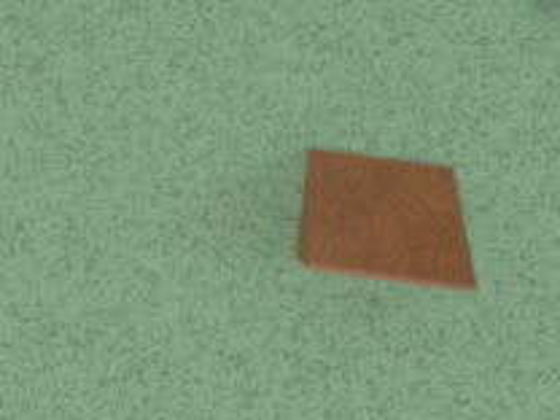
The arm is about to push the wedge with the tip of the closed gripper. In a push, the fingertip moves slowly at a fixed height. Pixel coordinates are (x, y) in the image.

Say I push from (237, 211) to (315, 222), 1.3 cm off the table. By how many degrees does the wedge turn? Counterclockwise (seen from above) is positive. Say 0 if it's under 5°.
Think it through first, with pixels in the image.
In the image, it goes mostly right.
The center of mass is at (379, 230).
The push's line passes through the center of mass.
Pushing right, through the center of mass, slides it with almost no turn.
Answer: 0
